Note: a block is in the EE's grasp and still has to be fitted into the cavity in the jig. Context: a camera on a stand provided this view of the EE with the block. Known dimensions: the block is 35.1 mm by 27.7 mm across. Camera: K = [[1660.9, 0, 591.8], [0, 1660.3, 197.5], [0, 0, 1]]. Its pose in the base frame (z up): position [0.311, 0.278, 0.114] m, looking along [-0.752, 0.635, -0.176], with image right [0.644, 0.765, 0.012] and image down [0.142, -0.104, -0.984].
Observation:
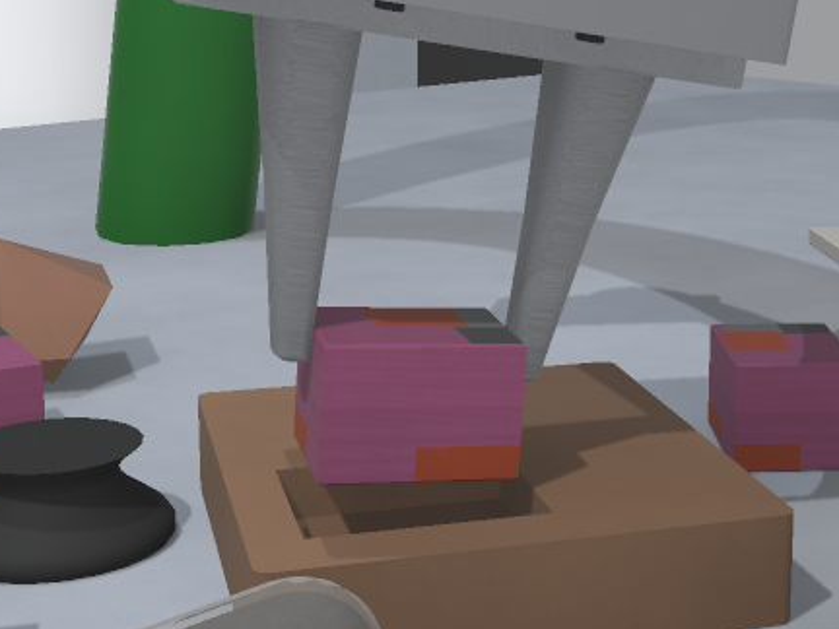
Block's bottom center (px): (402, 458)
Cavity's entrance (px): (409, 490)
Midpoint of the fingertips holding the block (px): (405, 366)
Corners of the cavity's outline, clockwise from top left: (275, 470), (499, 449), (552, 512), (303, 539)
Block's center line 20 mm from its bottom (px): (409, 350)
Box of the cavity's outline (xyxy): [275, 449, 552, 539]
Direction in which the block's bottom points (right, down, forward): [-0.08, 0.98, 0.16]
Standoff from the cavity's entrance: 3.8 mm
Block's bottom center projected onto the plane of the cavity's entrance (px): (403, 478)
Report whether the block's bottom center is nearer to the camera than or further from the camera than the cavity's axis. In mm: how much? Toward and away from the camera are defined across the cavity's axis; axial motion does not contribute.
Further, 6.2 mm
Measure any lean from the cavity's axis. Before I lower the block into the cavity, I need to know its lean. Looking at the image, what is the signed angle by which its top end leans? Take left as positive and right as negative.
-3.9°
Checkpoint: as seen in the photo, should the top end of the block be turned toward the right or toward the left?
left
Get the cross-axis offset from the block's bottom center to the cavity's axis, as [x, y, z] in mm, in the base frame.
[5.8, -2.5, 0.0]
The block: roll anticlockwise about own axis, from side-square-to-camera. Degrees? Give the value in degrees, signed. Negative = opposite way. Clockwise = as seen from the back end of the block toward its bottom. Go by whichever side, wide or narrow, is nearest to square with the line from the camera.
12.9
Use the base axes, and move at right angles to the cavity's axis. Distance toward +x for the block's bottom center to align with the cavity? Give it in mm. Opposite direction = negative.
5.8
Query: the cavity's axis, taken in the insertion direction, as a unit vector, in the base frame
[0.00, 0.00, -1.00]
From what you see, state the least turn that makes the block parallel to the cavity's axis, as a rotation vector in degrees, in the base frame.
[4, -2, 0]
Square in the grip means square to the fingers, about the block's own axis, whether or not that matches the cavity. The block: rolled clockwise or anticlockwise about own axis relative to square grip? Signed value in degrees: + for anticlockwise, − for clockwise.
0.0
